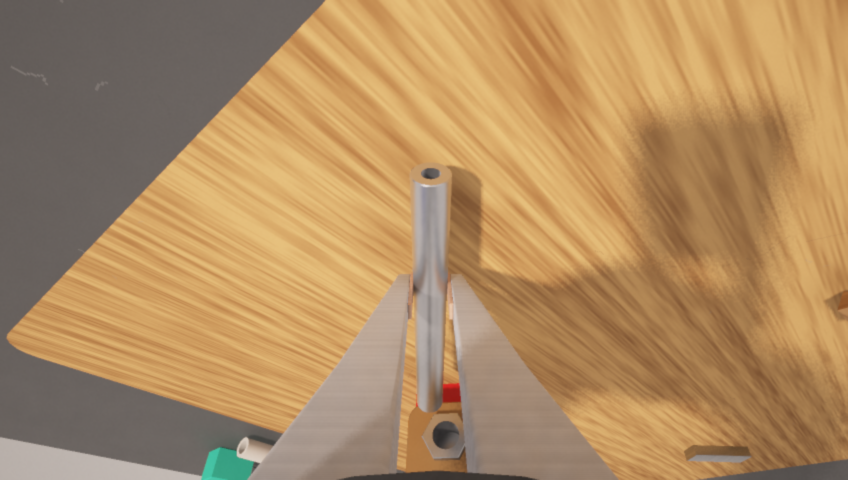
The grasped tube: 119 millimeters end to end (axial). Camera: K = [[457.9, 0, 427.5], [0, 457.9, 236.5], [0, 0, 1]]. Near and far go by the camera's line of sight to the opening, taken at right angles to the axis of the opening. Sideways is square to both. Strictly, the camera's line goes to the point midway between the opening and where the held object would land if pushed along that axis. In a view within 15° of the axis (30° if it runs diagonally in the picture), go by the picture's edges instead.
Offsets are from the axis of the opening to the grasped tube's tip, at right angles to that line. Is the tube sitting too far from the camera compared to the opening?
Yes

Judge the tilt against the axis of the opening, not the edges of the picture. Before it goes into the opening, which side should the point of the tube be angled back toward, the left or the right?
It should be angled back toward the right.

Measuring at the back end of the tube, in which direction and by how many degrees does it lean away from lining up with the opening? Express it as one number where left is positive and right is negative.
-13°

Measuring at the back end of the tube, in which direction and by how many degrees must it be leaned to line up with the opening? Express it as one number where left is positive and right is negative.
+13°

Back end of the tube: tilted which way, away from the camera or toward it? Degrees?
Away from the camera, 2°

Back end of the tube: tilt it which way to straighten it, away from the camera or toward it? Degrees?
Toward the camera, 2°
